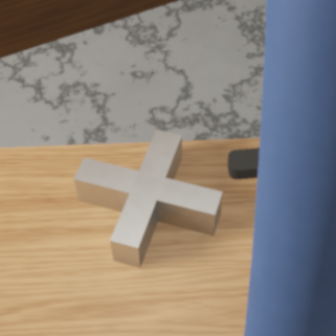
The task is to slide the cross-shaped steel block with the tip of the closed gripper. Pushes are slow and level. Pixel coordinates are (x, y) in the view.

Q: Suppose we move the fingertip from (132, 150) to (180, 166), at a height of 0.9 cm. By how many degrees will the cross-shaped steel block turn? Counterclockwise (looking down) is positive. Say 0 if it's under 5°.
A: -33
